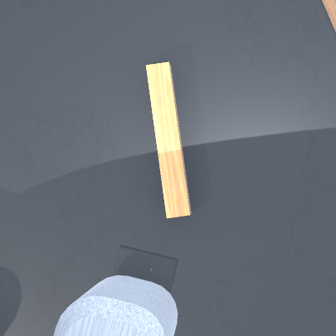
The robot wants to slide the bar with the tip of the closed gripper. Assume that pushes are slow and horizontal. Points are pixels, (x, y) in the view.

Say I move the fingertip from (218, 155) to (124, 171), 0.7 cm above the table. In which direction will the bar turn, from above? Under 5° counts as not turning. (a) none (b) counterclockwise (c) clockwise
c

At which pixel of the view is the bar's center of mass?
(168, 140)

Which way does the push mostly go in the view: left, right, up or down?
left
